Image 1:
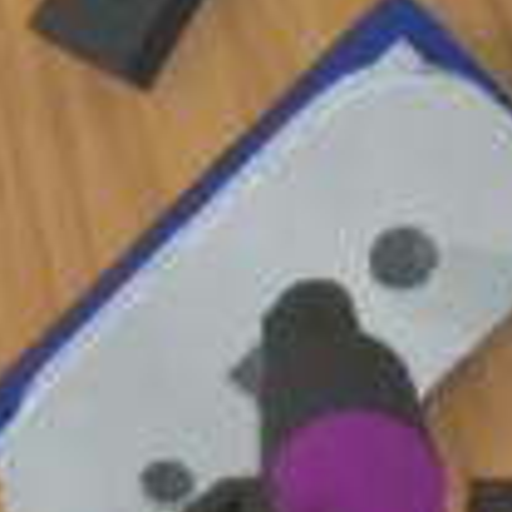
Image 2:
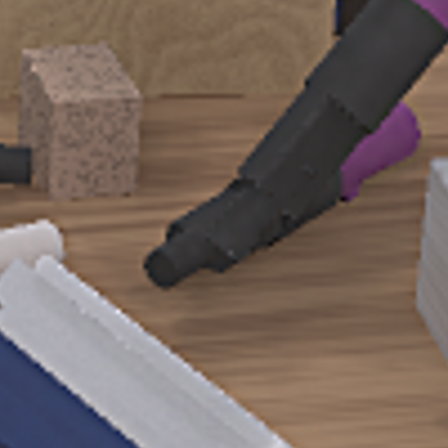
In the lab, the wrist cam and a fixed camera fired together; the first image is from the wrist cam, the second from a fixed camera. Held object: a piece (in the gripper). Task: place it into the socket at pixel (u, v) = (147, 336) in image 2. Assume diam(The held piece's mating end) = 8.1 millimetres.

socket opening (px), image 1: (404, 261)
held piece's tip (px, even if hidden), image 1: (319, 311)
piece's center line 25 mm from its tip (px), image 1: (333, 382)
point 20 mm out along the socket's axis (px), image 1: (422, 305)
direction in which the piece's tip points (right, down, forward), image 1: [0.01, -0.22, 0.97]
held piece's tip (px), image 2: (222, 249)
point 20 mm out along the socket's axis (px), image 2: (218, 249)
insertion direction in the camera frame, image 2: [-0.63, 0.77, 0.04]
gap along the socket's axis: 19.9 mm
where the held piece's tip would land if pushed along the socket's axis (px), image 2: (150, 337)
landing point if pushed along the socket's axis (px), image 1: (311, 267)
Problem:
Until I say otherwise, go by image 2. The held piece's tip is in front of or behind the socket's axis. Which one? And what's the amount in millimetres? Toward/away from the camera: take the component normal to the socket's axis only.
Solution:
11.9 mm in front
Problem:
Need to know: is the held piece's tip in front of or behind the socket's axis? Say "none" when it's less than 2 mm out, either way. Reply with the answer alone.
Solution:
in front
